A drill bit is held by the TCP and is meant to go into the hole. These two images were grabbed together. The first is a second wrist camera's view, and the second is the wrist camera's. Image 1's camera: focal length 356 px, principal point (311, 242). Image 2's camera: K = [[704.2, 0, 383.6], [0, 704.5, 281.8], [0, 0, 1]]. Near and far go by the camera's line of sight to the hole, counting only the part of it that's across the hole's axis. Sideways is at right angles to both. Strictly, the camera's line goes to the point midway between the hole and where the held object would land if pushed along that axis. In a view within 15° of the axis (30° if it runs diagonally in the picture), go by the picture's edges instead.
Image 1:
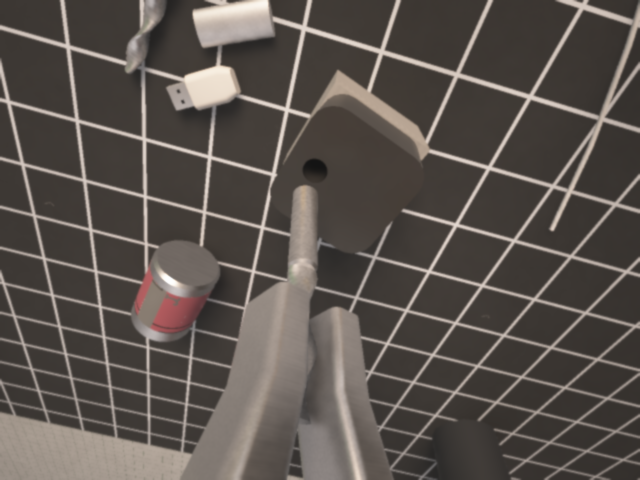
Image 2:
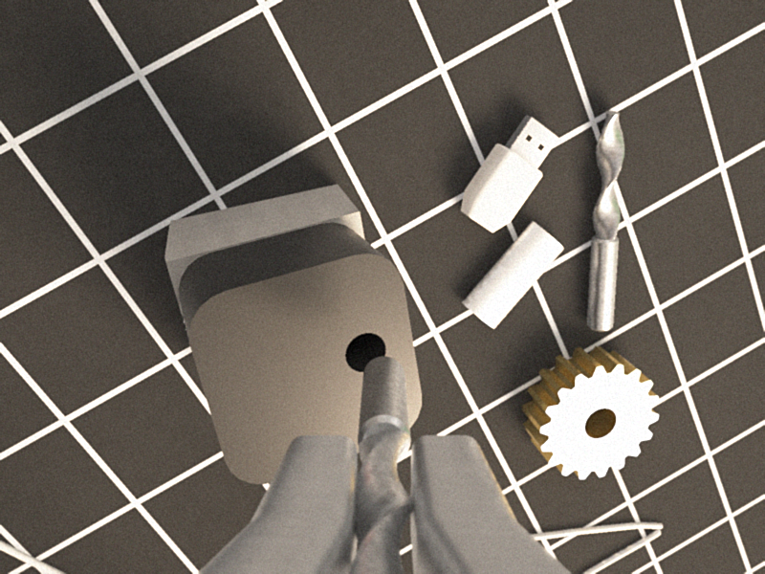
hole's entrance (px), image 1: (315, 171)
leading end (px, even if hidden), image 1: (305, 193)
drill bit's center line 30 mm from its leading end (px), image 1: (303, 258)
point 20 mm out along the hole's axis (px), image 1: (305, 189)
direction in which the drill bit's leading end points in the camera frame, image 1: [0.02, -0.76, 0.65]
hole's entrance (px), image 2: (365, 352)
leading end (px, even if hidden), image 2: (384, 375)
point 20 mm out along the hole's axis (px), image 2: (395, 390)
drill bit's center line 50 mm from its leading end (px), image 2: (384, 488)
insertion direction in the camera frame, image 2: [-0.34, -0.32, 0.89]
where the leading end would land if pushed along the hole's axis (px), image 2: (360, 344)
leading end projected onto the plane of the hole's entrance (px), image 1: (313, 177)

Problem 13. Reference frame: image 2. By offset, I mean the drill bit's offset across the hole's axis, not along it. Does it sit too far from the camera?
No.

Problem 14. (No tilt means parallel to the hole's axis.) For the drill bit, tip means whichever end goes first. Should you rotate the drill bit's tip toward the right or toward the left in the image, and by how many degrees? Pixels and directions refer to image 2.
Toward the left, 11.6°

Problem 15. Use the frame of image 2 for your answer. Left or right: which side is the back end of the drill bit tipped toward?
Left

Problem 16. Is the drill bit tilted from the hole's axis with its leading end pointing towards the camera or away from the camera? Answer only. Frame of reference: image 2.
away

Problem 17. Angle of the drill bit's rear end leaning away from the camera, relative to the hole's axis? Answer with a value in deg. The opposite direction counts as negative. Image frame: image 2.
-17.9

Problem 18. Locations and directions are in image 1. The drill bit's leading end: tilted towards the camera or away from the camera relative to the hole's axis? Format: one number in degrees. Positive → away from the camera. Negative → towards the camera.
-13.8
